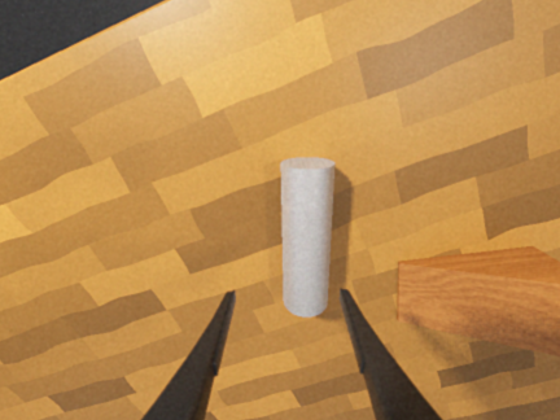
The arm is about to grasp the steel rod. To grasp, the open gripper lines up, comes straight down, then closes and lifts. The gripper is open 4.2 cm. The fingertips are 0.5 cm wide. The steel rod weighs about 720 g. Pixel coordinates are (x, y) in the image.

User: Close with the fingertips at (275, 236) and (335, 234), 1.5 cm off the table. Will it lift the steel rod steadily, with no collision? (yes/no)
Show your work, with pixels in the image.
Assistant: Way in: clear.
The fingers overlap it by 1.8 cm from their tips.
Width at the pads: 3.2 cm
Once gripped, the pads press on it head-on.
Weight: about 720 g
Center of mass: (306, 238), 0.2 cm horizontally from the middle of where it's gripped
The pads can hold that.
Answer: yes
